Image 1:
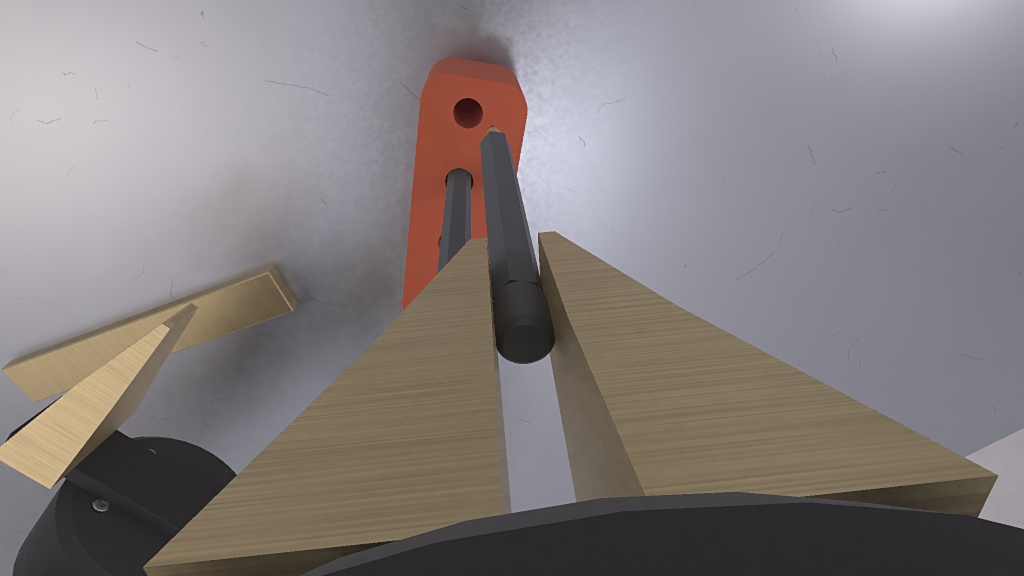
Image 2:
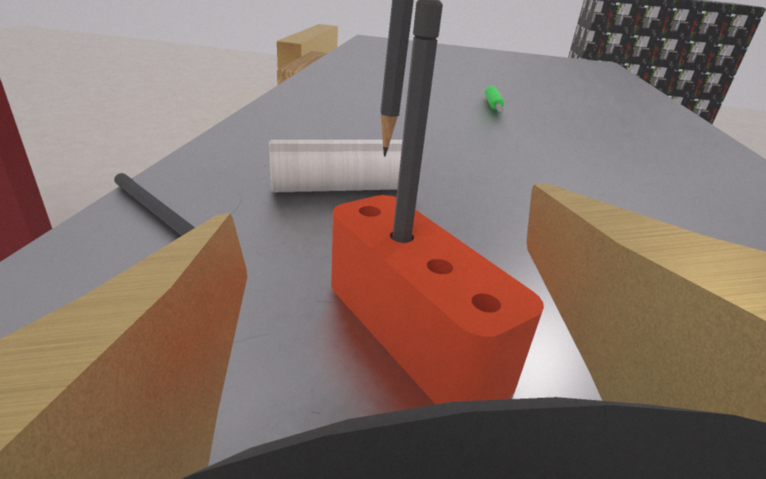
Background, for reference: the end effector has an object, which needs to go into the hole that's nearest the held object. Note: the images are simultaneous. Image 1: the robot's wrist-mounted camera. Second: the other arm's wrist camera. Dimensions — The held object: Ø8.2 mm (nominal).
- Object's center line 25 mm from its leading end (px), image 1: [496, 153]

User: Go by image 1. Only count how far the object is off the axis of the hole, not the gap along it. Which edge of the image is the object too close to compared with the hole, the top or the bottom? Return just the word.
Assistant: top

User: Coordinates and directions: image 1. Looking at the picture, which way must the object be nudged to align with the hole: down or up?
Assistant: Down
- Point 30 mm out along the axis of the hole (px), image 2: [374, 145]
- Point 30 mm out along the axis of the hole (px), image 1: [467, 136]
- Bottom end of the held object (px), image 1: [492, 127]
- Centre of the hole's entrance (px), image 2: [369, 211]
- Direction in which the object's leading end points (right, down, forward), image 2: [-0.11, 0.84, 0.53]

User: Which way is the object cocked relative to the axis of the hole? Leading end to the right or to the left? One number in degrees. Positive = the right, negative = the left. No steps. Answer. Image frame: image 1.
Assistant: -1

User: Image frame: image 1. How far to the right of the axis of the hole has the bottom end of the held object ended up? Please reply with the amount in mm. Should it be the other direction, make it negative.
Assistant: 7.2

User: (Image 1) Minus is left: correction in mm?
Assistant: -7.2 mm
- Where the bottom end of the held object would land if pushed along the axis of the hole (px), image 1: [490, 110]
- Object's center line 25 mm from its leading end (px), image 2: [391, 96]
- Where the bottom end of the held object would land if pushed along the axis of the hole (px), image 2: [380, 205]
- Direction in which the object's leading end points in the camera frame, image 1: [-0.07, -0.50, 0.86]

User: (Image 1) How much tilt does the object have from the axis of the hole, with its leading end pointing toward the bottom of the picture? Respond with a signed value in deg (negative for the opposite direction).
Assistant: -2

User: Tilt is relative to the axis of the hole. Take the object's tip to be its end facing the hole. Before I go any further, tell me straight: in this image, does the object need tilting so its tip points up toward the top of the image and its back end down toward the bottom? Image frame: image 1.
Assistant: No
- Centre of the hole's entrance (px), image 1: [468, 113]
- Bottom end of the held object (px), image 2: [384, 156]
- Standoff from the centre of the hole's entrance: 23.3 mm

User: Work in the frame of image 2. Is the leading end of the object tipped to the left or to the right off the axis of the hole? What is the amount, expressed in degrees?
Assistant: 2 degrees left

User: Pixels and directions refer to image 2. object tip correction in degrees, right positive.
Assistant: 2
